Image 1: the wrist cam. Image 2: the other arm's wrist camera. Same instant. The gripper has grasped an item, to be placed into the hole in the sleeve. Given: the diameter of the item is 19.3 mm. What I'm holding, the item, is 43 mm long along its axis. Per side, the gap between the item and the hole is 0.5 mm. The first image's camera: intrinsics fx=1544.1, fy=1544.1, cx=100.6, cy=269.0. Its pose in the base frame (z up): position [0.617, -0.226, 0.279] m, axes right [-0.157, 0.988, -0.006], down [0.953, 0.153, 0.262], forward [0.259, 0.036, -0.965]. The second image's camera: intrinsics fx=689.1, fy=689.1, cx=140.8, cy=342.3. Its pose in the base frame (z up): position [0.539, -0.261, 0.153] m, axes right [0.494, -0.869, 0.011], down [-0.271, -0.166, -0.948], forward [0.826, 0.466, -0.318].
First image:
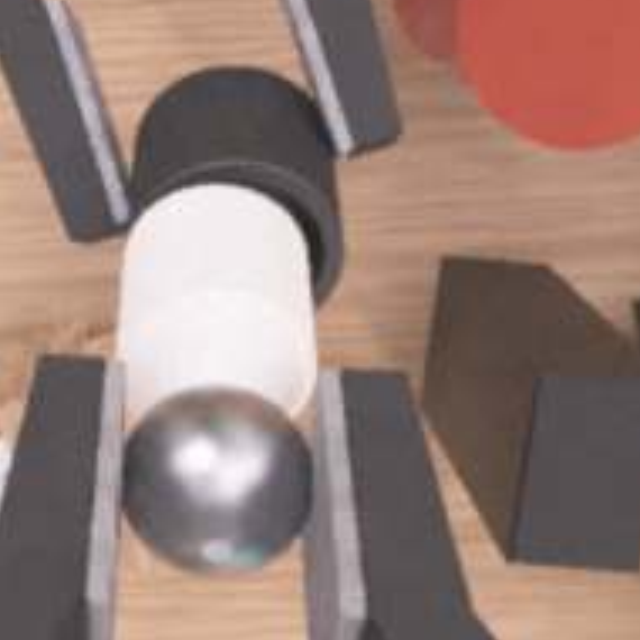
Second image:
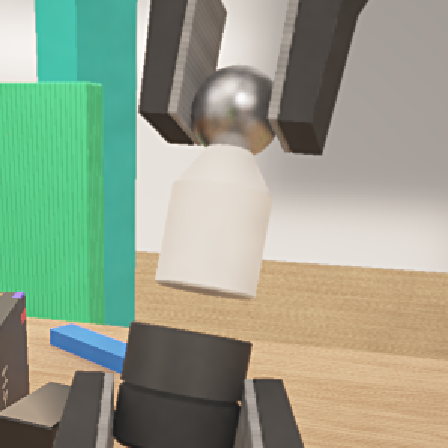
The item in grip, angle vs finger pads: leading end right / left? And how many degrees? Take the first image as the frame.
0°
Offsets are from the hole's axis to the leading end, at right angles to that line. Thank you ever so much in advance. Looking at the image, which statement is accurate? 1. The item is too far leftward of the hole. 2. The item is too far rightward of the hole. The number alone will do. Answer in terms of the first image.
1
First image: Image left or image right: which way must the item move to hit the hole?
Image right
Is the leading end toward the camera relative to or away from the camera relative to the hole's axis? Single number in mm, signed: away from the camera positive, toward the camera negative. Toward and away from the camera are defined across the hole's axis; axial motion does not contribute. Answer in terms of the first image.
-5
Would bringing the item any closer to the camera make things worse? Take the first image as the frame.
Yes
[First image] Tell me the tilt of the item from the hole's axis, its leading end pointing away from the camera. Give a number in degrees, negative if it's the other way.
0
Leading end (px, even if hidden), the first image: x=215, y=260
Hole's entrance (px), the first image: x=234, y=256
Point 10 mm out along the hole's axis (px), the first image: x=235, y=308
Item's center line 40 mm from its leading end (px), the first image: x=216, y=524
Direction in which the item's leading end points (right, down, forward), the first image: [0.06, -0.57, 0.82]
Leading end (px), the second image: x=204, y=291
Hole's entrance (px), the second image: x=191, y=331
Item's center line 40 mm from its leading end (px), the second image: x=241, y=84
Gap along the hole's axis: 8 mm
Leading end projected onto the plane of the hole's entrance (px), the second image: x=196, y=332
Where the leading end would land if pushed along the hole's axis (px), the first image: x=215, y=220
